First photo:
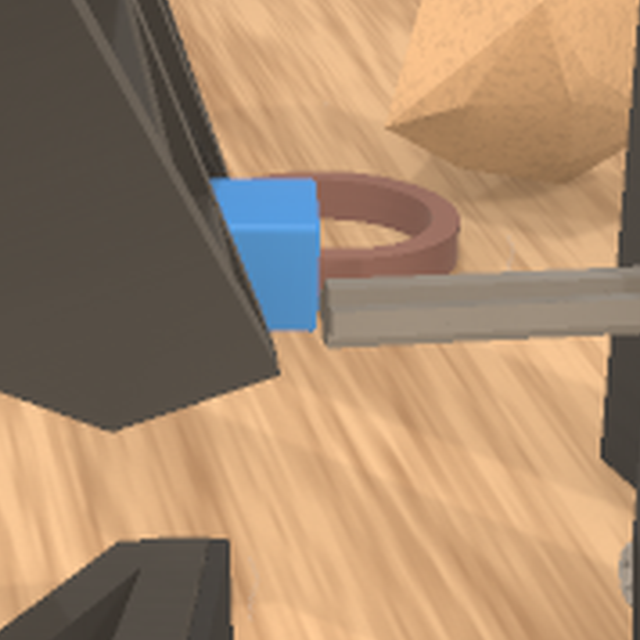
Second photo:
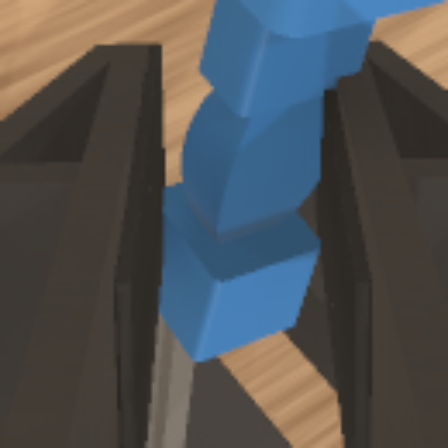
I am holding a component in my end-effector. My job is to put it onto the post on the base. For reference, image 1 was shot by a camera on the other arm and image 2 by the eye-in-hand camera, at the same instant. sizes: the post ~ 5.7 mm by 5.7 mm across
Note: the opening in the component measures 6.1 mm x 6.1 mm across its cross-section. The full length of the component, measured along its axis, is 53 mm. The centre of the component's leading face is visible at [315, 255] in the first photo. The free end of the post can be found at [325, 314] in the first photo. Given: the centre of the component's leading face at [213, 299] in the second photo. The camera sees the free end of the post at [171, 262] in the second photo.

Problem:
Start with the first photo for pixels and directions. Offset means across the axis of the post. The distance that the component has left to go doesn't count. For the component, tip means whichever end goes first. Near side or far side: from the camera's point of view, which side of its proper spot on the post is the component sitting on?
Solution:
Near side
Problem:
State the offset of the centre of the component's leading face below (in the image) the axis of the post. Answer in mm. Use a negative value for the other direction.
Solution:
-5.3
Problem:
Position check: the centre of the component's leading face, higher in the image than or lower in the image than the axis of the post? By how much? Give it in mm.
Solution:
5.3 mm higher
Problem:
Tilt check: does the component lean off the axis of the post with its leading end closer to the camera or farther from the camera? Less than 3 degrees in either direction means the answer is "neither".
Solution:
closer
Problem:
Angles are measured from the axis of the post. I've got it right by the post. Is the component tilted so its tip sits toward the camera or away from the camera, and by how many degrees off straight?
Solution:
Tip toward the camera, 9.1°
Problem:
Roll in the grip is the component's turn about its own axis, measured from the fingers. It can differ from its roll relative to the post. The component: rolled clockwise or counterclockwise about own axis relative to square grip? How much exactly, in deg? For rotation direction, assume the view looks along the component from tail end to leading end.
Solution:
33.0 degrees counterclockwise
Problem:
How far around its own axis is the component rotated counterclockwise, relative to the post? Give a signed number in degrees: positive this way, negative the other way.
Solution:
-5.2
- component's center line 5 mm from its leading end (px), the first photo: [259, 254]
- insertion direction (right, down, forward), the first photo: [0.97, -0.04, 0.23]
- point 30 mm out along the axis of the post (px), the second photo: [196, 8]
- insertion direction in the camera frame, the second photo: [-0.07, 0.79, 0.60]
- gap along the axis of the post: 1.1 mm
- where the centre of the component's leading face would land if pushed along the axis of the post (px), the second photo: [212, 307]
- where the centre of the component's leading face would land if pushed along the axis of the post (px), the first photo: [327, 254]
